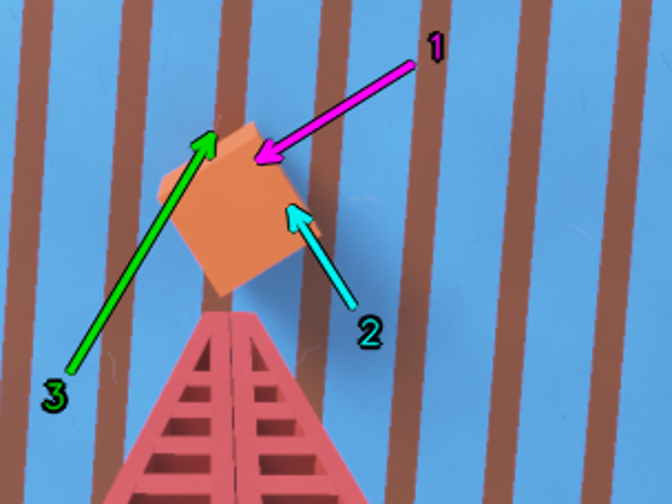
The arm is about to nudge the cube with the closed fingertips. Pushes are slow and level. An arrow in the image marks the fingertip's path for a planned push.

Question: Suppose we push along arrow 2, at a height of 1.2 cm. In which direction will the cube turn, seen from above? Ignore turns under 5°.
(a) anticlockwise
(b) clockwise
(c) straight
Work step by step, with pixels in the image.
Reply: The push goes from [352, 305] to [291, 209].
In the image, it goes mostly up.
The center of mass is at [237, 204].
The push's line passes right of the center of mass.
Pushing up, right of the center of mass, turns it counterclockwise.
Answer: a
